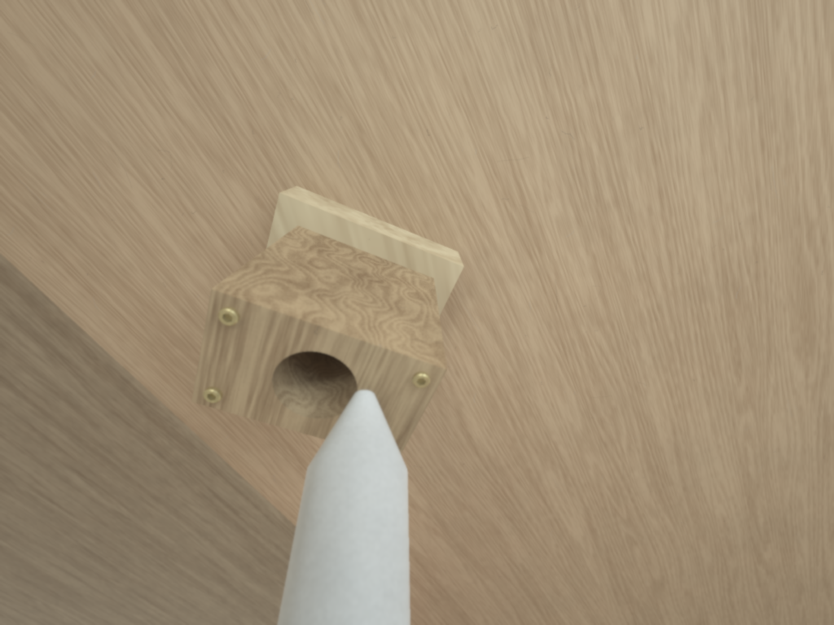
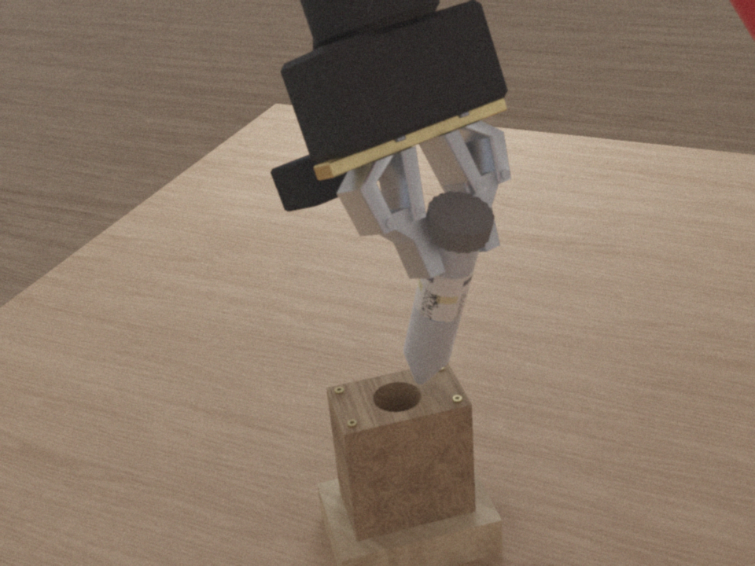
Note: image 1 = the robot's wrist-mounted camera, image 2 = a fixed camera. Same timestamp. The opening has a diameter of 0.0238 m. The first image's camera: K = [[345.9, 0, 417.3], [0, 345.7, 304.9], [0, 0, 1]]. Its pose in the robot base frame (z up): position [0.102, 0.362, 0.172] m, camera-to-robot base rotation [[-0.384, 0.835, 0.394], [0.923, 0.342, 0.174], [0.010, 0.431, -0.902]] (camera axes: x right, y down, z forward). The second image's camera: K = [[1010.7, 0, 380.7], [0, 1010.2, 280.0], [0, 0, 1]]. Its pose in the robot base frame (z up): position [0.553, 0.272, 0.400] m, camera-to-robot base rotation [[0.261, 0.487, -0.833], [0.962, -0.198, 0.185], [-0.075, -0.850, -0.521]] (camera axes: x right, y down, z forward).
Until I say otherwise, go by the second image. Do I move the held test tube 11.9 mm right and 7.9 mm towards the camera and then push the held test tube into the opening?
No. That move goes the wrong way. Tilt the held test tube's back end 11° left and 13° away from the camera, pivoting on its tip. Move the held test tube 11.9 mm left and 7.9 mm towards the camera. Then slide it straight in.
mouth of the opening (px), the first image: (315, 386)
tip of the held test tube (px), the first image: (364, 395)
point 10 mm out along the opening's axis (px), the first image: (305, 411)
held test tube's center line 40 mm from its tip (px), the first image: (349, 579)
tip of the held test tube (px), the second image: (420, 380)
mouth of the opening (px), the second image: (397, 396)
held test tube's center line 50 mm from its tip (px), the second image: (437, 309)
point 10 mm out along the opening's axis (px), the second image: (395, 380)
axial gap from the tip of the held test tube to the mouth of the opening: 3.2 mm
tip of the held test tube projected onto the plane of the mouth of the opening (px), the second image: (420, 385)
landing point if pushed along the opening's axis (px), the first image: (366, 388)
